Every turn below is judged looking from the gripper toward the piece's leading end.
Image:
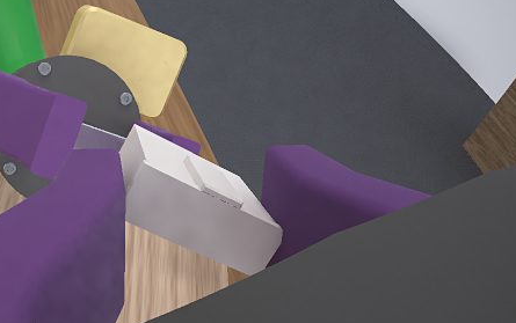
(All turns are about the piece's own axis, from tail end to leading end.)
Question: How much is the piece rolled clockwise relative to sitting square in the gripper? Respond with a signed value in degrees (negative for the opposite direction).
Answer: 27.6
